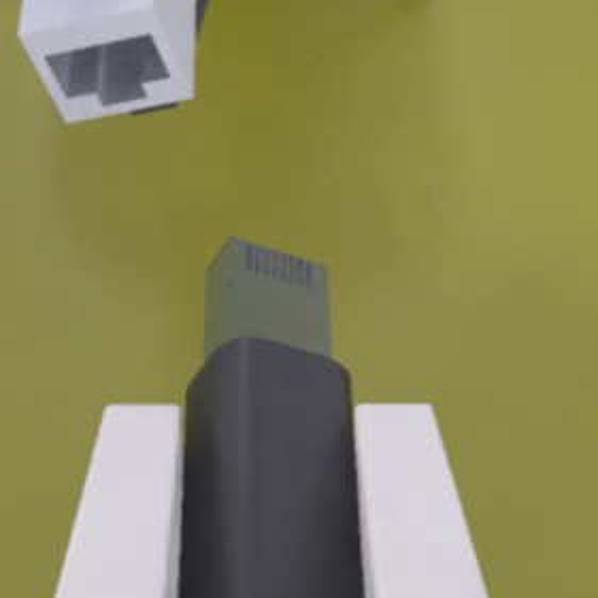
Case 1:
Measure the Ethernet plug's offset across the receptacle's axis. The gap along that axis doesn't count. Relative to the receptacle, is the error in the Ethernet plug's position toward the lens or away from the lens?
Away from the lens

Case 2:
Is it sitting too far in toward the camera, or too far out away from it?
Too far out away from it

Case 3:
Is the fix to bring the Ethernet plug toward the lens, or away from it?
Toward the lens, 19.0 mm.

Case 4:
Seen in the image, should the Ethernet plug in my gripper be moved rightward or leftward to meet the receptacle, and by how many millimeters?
Leftward, 17.5 mm

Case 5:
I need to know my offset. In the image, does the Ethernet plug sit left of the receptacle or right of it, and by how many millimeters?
Right of it, 17.5 mm

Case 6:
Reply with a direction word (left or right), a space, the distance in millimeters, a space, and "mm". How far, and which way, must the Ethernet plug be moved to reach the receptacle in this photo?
left 17.5 mm

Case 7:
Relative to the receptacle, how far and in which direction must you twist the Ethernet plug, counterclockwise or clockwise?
Twist it 41° counterclockwise.

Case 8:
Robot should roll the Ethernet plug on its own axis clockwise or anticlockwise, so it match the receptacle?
anticlockwise

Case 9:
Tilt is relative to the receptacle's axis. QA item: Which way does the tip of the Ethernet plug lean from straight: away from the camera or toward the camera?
The tip leans 3° away from the camera.

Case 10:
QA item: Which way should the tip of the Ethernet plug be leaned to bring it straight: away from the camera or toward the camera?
The tip should be leaned 3° toward the camera.

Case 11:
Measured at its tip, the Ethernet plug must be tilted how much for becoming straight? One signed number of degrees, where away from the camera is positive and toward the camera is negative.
-3°
